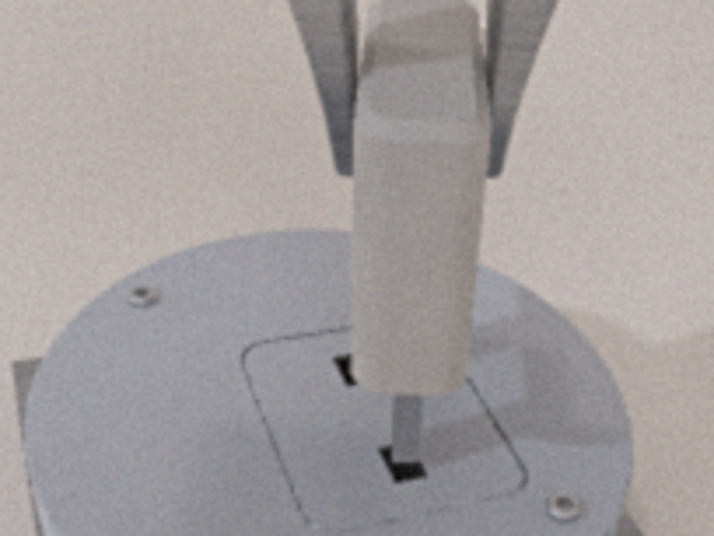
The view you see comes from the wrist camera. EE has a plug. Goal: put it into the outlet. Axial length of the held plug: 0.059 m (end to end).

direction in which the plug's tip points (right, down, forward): [-0.08, 0.74, 0.67]
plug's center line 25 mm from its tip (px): [411, 268]
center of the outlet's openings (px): [377, 413]

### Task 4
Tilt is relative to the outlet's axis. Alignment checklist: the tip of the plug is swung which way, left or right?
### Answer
right

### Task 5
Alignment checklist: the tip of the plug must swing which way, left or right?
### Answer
left
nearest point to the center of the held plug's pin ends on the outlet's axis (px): [378, 405]

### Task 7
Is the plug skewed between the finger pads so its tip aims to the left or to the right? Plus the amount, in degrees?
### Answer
1.9° left

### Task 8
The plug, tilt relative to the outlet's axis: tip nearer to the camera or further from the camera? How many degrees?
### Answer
1.4° further

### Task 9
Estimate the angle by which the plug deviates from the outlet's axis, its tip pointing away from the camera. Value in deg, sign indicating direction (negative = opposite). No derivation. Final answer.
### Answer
1.4
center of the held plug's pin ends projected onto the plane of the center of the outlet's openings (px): [404, 407]

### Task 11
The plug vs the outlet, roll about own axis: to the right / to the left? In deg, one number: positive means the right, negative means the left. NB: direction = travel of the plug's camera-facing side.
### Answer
-21.2

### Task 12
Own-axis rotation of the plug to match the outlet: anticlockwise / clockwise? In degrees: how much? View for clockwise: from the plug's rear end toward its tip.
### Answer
21.2° anticlockwise
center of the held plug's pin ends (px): [405, 399]

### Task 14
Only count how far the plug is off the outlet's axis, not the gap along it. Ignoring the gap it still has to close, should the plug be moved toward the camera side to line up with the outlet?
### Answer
Yes

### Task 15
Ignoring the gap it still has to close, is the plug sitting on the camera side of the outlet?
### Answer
No
